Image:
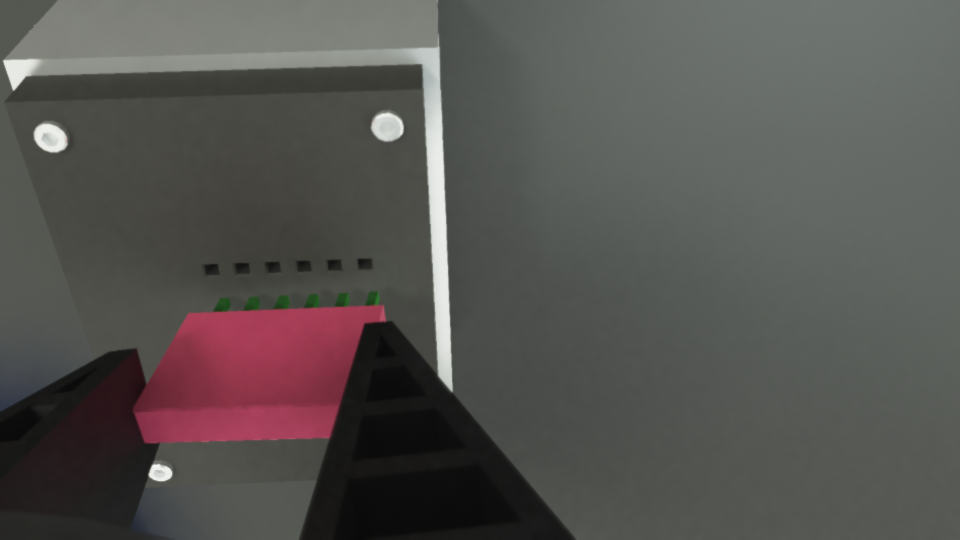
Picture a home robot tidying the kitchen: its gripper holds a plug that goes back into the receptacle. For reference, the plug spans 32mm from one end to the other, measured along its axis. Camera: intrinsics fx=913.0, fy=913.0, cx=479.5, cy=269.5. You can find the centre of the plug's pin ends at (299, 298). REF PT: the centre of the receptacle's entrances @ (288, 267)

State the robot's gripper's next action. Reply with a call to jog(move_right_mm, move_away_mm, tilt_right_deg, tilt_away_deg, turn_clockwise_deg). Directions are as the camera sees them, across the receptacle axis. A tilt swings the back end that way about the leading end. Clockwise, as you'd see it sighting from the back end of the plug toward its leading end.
jog(-2.7, -3.7, 7, 4, 4)

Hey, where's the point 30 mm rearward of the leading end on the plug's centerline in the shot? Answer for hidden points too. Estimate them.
(251, 415)

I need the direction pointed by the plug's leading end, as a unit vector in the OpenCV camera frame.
[0.05, -0.51, 0.86]

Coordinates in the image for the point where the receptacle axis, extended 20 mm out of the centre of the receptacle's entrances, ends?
(272, 347)

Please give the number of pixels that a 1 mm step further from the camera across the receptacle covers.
4.8

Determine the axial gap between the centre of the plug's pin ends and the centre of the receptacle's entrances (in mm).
2.9 mm

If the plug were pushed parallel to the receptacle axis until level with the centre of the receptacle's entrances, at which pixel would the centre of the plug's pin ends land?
(301, 287)

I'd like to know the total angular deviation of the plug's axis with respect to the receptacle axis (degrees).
7.9°
